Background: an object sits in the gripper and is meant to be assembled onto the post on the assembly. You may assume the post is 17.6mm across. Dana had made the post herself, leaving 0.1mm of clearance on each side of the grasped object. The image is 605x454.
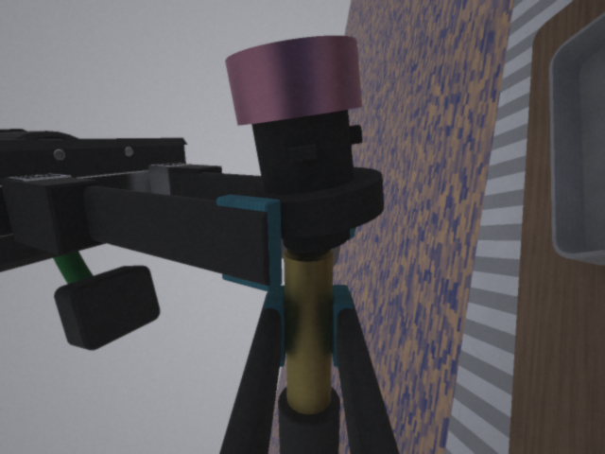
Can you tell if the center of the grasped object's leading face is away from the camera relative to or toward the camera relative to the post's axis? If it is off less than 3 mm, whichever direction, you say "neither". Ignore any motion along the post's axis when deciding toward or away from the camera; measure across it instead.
neither
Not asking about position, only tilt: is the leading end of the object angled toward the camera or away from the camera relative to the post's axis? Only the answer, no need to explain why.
Away
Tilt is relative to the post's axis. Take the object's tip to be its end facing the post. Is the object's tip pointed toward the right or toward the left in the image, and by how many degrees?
Toward the right, 8°
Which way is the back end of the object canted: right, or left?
It's canted left.
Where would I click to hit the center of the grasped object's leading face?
(316, 239)
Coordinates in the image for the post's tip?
(308, 249)
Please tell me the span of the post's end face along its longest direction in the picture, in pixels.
43
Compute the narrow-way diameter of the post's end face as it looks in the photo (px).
14
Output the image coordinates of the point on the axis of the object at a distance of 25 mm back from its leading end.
(306, 166)
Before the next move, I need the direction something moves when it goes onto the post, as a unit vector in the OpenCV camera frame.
[0.01, 0.97, 0.26]
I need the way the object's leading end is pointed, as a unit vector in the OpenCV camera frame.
[0.14, 0.94, 0.32]
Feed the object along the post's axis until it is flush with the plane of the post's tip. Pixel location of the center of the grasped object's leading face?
(316, 251)
